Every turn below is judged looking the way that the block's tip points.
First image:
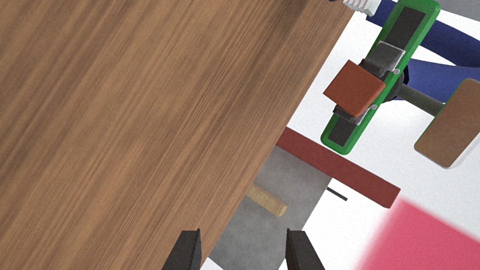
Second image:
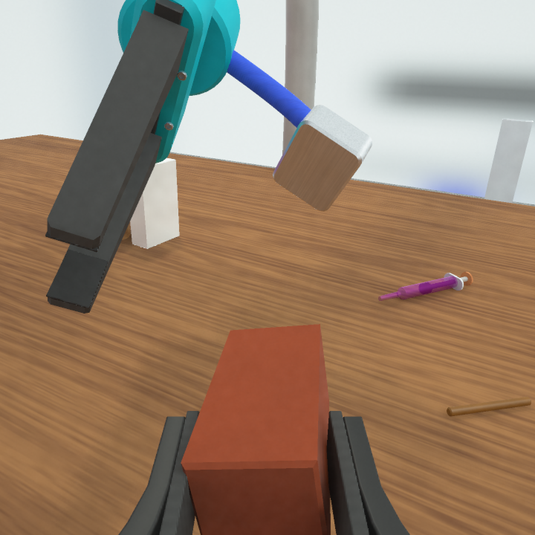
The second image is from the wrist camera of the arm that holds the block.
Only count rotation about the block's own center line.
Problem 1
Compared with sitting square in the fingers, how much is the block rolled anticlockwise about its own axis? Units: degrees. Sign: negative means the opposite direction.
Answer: 8
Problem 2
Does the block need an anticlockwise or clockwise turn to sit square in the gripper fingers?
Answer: clockwise
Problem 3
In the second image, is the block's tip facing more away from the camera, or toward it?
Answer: away
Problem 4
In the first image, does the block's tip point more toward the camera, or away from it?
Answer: toward
